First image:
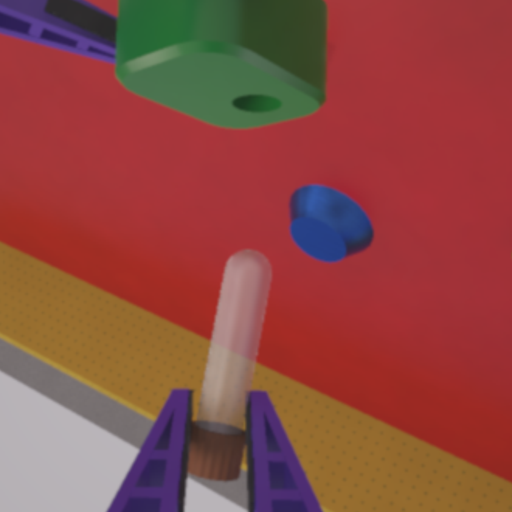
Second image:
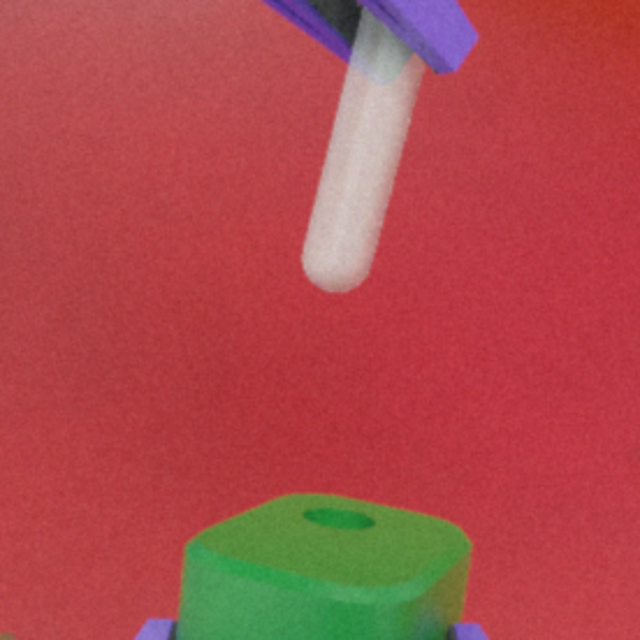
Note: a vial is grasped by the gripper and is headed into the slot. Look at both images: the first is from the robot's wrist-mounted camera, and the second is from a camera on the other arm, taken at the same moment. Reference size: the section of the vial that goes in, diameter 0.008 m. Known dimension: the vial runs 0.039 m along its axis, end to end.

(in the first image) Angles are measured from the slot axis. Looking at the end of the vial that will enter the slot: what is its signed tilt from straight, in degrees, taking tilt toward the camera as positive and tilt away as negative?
3.9°

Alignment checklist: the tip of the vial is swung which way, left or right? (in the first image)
right

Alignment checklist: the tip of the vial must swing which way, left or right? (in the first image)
left

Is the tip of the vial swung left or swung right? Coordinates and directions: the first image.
It's swung right.

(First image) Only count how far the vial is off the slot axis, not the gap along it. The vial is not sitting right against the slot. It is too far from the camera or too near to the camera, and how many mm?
Too near to the camera, by 5.4 mm.

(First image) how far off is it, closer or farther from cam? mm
closer, 5.4 mm
